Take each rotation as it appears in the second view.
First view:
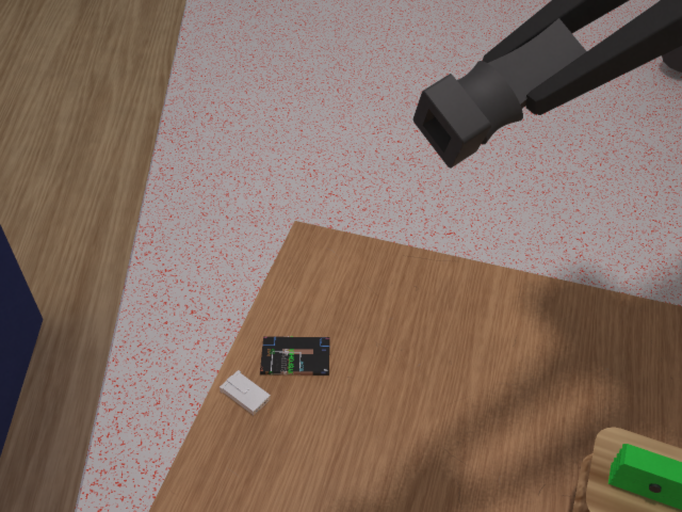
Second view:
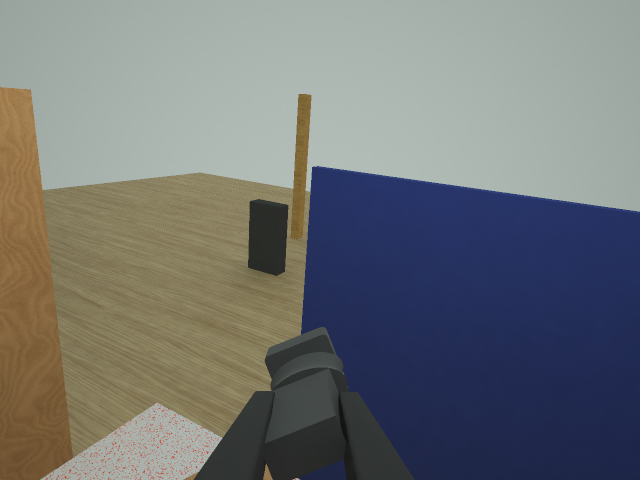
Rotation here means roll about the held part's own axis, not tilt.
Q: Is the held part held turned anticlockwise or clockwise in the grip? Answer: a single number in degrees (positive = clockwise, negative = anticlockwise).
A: -23

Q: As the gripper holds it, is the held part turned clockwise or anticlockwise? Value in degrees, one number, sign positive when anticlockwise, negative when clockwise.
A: +23
